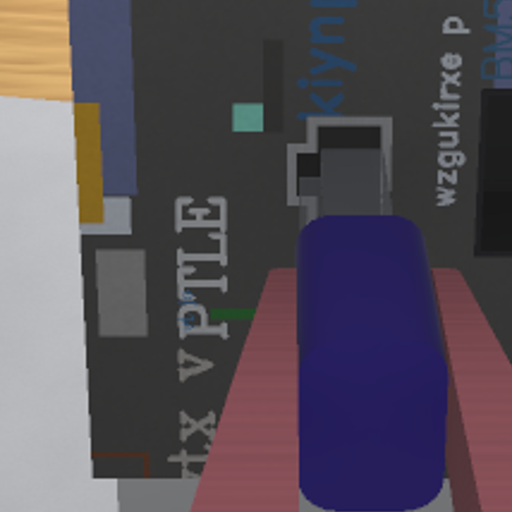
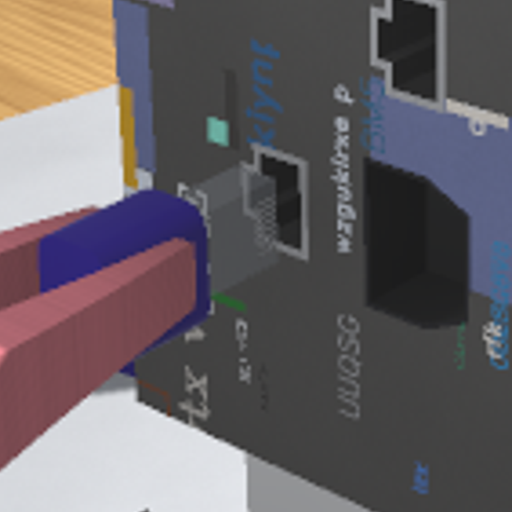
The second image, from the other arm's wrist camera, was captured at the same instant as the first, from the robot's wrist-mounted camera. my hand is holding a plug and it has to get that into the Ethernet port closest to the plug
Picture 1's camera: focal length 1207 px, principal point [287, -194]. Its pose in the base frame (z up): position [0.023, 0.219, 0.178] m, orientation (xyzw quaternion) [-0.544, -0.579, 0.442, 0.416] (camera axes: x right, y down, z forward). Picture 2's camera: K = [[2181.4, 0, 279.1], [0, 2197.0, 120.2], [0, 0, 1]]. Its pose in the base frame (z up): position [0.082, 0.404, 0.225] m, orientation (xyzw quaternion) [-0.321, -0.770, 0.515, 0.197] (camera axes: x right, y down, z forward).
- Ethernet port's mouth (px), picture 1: [349, 174]
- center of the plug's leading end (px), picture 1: [351, 196]
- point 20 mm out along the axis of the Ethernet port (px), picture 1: [359, 293]
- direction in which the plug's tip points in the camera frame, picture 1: [0.00, -0.26, 0.96]
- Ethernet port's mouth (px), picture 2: [281, 201]
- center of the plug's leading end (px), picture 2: [259, 213]
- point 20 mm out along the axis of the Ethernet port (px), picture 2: [172, 256]
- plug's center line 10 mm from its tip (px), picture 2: [204, 240]
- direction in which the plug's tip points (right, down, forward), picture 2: [0.67, -0.31, 0.67]
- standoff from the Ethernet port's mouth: 4.2 mm
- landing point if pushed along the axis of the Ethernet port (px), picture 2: [281, 201]
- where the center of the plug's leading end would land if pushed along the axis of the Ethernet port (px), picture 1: [349, 174]

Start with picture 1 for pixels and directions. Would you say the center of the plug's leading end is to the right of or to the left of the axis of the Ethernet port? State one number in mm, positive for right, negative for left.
0.0

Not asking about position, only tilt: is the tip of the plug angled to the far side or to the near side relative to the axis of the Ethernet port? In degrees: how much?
0°

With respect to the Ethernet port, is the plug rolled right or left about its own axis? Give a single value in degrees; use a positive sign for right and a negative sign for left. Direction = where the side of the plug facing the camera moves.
0

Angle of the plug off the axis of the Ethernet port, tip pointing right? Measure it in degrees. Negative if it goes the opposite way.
0
